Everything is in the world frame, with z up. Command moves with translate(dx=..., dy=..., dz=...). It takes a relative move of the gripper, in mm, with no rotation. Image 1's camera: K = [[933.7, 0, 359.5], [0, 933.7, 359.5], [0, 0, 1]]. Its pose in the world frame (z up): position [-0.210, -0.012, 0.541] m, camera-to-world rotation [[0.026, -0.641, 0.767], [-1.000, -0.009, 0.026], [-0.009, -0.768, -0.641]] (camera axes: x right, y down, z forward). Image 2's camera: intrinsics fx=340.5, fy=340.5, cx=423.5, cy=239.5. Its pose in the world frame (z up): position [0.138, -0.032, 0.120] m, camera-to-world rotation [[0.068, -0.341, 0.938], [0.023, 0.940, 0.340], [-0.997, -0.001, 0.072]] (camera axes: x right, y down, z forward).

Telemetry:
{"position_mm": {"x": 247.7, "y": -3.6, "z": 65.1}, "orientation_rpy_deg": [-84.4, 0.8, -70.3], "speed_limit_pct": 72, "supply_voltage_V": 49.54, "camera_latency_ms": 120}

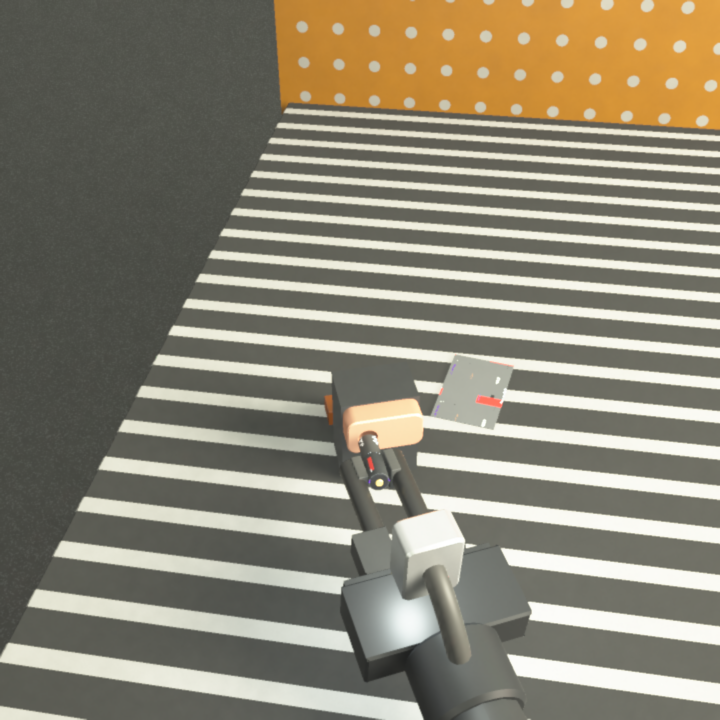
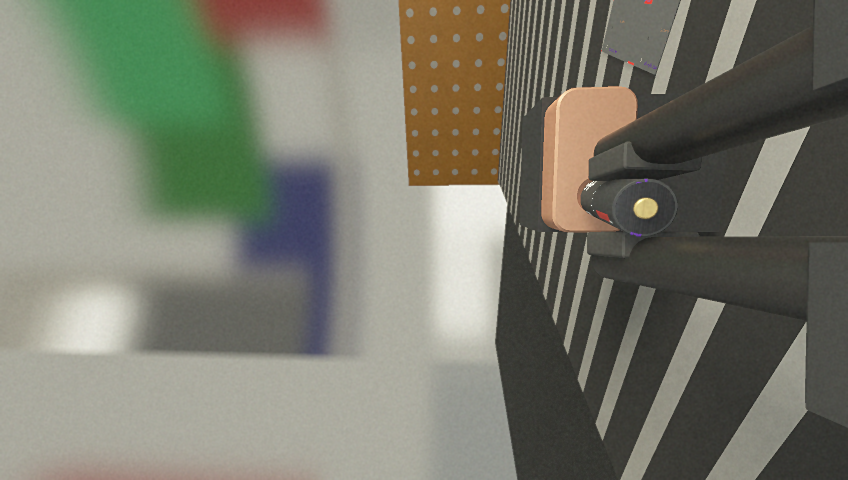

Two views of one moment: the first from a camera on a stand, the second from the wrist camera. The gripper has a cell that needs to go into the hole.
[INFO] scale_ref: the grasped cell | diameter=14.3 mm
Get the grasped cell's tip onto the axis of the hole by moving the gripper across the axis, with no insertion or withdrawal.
translate(dx=0.3, dy=-1.2, dz=-0.4)

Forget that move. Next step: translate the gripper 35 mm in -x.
translate(dx=-35.0, dy=0.0, dz=0.0)
